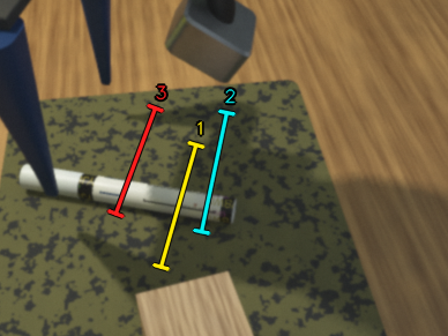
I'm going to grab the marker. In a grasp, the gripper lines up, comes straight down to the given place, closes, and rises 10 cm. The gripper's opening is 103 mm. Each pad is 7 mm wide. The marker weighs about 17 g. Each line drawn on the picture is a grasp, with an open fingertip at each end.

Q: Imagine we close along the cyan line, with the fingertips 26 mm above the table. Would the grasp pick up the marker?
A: No
